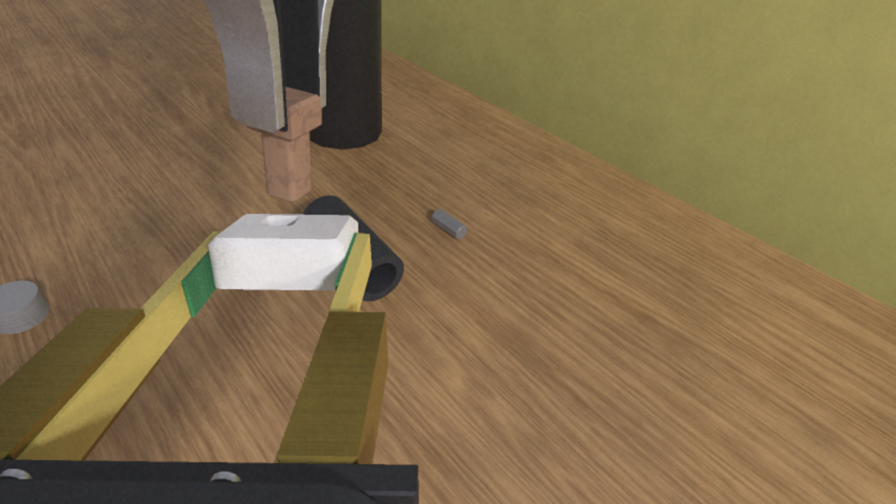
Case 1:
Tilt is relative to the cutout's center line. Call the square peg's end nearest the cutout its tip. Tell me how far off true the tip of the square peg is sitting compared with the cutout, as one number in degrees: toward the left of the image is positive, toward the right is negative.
1.6°
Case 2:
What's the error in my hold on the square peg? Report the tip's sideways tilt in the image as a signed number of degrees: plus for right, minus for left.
-1.6°
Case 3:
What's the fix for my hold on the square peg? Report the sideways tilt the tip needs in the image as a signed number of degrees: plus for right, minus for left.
1.6°
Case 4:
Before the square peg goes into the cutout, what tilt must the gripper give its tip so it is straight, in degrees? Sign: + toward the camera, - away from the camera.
+15.4°
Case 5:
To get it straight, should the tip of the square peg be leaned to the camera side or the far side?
Lean it 15.4° to the camera side.
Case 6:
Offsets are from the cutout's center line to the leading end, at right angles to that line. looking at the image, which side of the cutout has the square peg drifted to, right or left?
right
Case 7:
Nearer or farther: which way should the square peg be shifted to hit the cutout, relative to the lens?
Farther
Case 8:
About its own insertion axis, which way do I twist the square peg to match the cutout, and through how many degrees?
Counterclockwise, through 19.6 degrees.
